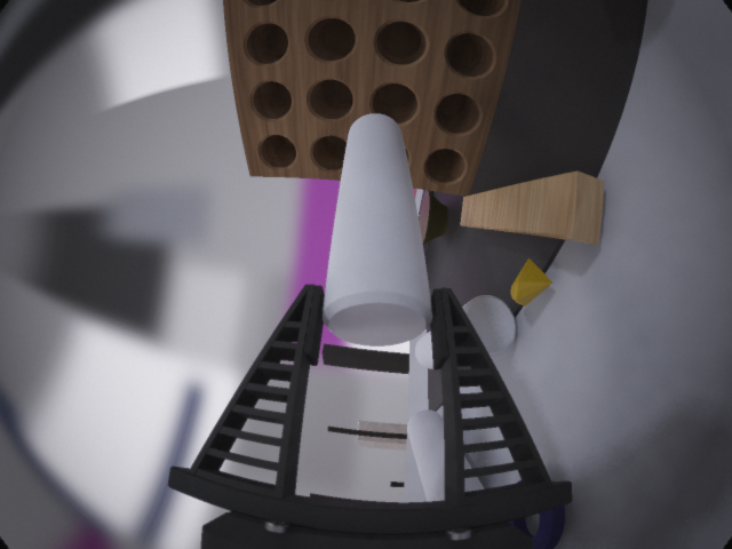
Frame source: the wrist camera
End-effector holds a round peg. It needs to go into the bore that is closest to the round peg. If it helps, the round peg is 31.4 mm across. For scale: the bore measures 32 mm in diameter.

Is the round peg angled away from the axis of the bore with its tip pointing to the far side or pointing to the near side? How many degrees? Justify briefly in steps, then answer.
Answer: Tip at (375, 136)
50 mm back along its center line: (376, 182)
If it were straight, that would be at (366, 180)
The difference has a component of 1.9 px to the far side
At about 1.87 px/mm, that's 1.9 / 1.87 = 1.0 mm
Its rear end leans asin(1.0 / 50) = 1° that way, so its tip points to the near side
Answer: Near side, 1°
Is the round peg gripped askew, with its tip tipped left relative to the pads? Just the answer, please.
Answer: Yes
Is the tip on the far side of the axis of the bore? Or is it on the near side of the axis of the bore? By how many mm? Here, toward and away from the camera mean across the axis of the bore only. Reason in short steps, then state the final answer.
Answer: Tip at (375, 136), bore at (394, 104)
Gap along the axis ≈ 45.5 mm
Pushed straight in, it lands at (380, 113)
Its miss has a component of 10.6 px to the far side
Scale that way ≈ 1.26 px/mm
Offset = 10.6 / 1.26 = 8.4 mm
Answer: Far side, 8.4 mm
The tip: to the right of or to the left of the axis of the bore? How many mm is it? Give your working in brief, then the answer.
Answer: Tip at (375, 136), bore at (394, 104)
Gap along the axis ≈ 45.5 mm
Pushed straight in, it lands at (380, 113)
Its miss has a component of 13.5 px left
Scale that way ≈ 1.41 px/mm
Offset = 13.5 / 1.41 = 9.6 mm
Answer: Left, 9.6 mm
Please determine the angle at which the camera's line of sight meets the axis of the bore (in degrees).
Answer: 16°
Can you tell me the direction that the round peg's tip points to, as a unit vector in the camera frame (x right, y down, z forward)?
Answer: [0.02, -0.80, 0.60]
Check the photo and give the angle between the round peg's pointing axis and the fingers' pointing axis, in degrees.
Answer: 2°
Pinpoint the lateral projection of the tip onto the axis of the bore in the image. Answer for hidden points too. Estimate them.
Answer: (393, 126)
